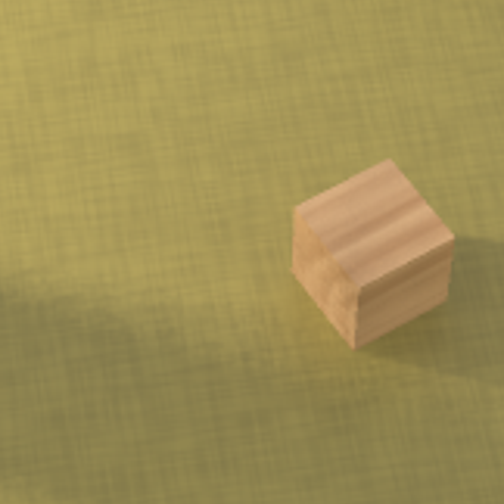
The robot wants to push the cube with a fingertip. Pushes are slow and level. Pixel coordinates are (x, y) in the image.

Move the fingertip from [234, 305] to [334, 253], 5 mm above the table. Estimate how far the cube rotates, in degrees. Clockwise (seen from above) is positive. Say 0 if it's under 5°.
41
